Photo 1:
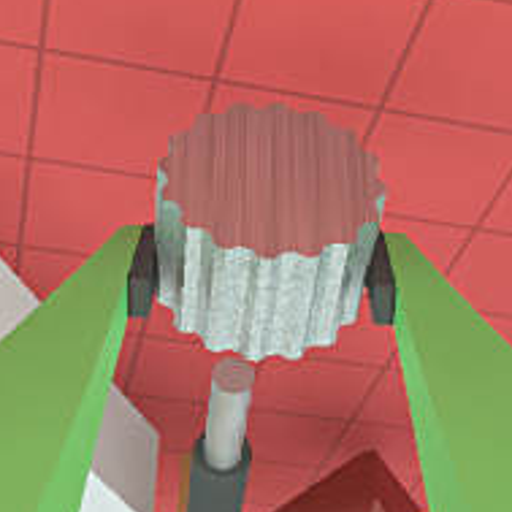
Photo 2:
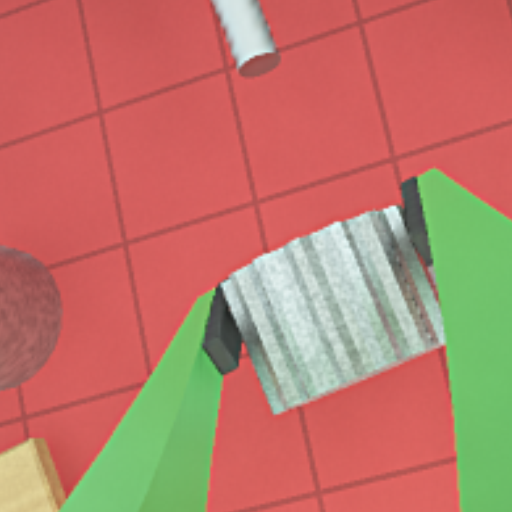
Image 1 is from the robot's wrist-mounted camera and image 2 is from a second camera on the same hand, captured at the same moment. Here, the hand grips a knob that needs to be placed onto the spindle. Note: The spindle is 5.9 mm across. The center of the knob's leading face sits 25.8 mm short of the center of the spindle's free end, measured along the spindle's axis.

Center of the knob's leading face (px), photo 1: (259, 278)
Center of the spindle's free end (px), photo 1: (233, 375)
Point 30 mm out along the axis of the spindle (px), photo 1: (250, 254)
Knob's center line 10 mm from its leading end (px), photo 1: (266, 220)
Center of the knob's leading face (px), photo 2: (316, 247)
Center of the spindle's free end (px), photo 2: (259, 65)
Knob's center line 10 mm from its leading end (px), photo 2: (347, 322)
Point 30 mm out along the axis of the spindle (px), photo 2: (339, 274)
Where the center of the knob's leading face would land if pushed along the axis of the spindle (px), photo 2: (248, 68)
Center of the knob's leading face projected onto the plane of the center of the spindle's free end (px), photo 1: (243, 380)
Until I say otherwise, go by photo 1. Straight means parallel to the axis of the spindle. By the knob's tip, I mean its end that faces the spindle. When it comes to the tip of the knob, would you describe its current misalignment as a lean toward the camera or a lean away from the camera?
Toward
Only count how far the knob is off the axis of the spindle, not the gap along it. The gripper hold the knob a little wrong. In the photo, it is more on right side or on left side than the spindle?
Right side
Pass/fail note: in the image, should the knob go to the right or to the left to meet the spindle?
To the left
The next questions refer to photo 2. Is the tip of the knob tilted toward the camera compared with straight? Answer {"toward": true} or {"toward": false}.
{"toward": true}
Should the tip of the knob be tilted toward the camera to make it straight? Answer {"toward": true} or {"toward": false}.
{"toward": false}
